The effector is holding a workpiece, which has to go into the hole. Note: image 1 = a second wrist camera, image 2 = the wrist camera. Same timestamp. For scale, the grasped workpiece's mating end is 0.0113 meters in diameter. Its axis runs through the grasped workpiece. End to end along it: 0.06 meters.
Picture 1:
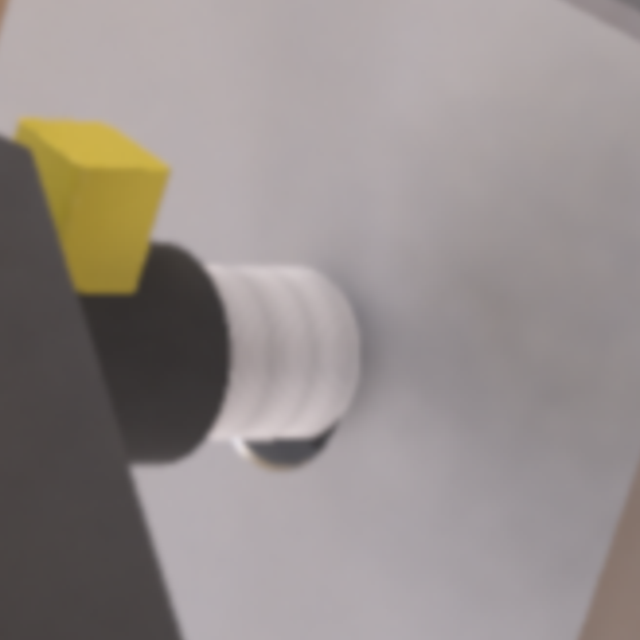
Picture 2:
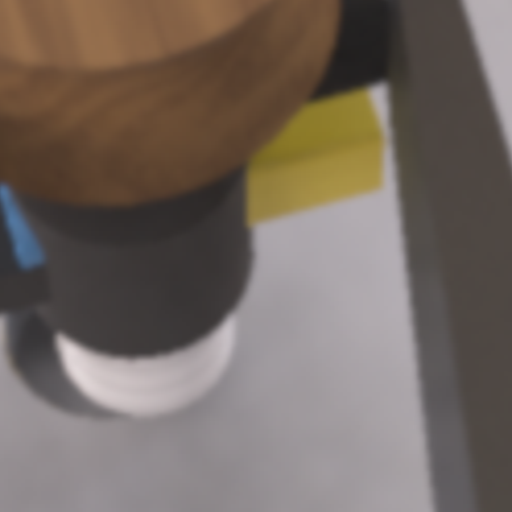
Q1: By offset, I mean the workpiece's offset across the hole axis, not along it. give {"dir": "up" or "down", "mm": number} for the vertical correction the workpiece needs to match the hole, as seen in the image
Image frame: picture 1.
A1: {"dir": "down", "mm": 1.3}

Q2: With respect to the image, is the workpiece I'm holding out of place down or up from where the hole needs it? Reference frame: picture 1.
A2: up

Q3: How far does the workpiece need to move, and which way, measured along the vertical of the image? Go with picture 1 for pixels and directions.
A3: 1.3 mm toward the bottom

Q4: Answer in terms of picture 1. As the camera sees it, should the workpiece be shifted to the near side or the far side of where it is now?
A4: the far side

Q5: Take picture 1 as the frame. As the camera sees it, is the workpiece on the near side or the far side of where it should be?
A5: the near side

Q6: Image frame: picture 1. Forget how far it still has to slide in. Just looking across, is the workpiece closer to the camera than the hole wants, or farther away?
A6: closer
